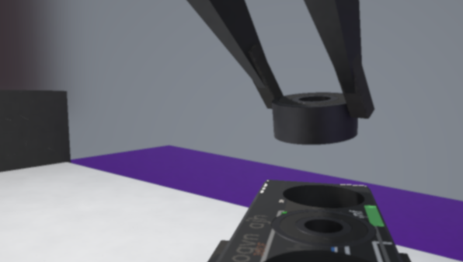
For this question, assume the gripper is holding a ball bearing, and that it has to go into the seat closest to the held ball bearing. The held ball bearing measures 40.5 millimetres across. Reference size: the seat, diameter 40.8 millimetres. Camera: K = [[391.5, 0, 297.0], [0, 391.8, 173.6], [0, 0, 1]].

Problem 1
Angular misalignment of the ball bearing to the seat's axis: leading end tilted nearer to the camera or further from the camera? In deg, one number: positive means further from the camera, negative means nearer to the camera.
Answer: +8

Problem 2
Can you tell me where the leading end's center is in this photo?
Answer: [315, 133]

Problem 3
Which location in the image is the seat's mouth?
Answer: [323, 195]

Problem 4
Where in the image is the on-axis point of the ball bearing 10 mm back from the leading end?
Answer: [315, 112]

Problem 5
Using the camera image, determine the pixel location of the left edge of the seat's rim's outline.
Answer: [282, 192]

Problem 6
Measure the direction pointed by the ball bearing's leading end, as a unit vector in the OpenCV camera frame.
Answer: [0.04, 0.94, 0.35]

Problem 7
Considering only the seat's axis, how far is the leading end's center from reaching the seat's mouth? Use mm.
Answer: 30.4 mm

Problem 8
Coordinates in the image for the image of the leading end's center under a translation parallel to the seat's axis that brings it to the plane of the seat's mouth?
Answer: [312, 194]

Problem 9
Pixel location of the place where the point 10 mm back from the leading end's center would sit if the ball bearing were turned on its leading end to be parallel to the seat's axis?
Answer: [316, 112]
